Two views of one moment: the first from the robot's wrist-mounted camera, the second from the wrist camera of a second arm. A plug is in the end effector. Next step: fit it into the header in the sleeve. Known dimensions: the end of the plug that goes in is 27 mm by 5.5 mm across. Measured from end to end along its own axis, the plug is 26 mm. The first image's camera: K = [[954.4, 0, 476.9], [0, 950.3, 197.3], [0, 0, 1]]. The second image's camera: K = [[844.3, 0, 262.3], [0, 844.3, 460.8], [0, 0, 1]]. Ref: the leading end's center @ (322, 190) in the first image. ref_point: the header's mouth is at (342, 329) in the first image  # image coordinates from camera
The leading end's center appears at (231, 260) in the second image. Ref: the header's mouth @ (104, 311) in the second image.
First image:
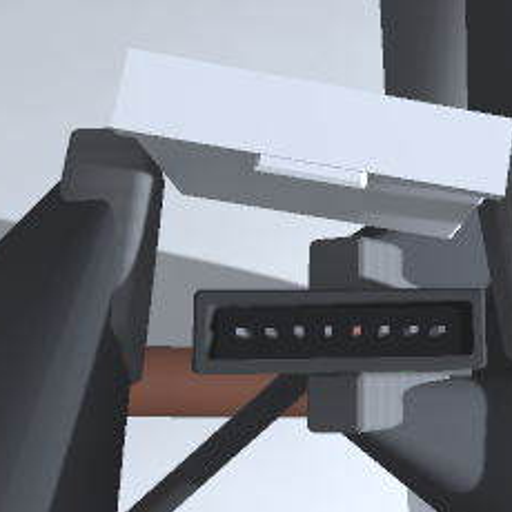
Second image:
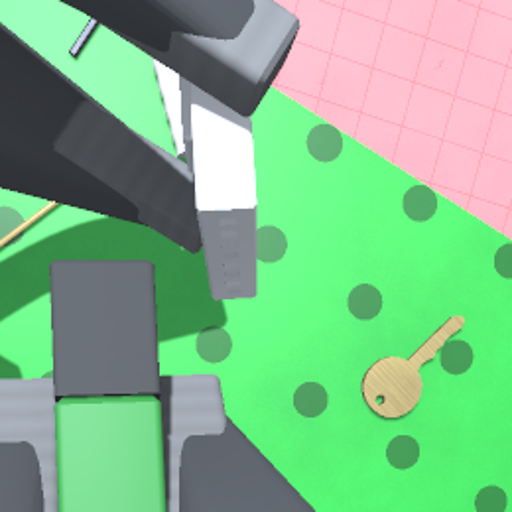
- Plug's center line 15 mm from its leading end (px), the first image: (320, 157)
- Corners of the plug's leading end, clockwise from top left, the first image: (189, 140), (459, 187), (451, 240), (178, 194)
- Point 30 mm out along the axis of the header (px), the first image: (348, 309)
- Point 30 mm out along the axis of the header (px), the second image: (92, 30)
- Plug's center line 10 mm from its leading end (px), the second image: (225, 170)
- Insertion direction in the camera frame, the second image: [0.06, 0.99, -0.11]
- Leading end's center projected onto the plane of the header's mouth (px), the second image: (234, 316)
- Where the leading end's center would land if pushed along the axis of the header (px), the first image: (322, 201)
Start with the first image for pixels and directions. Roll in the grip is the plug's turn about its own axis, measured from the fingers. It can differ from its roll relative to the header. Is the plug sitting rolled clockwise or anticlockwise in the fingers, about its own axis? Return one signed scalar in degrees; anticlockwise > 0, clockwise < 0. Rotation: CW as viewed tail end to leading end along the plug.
-12
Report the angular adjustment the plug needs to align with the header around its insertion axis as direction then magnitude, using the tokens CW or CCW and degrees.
CCW 9
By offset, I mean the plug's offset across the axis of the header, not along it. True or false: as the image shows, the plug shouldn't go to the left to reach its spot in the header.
True
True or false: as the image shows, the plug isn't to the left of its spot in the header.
False
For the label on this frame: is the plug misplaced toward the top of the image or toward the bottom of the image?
Top
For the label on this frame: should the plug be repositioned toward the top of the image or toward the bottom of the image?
Bottom
